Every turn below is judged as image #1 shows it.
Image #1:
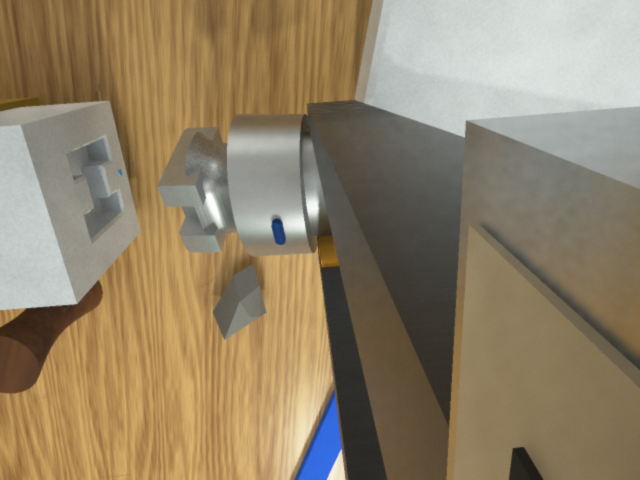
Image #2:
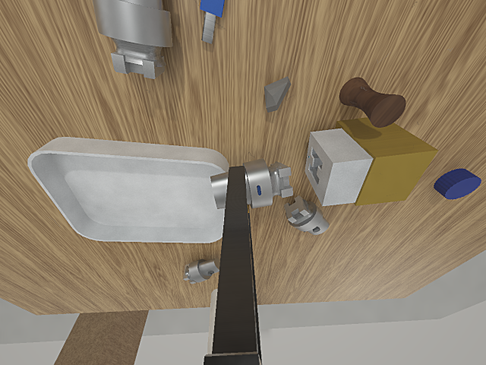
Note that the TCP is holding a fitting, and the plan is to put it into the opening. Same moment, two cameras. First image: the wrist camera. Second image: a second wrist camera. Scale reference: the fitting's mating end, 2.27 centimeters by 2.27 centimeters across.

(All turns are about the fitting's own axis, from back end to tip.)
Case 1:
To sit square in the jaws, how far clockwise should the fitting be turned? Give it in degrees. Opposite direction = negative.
24
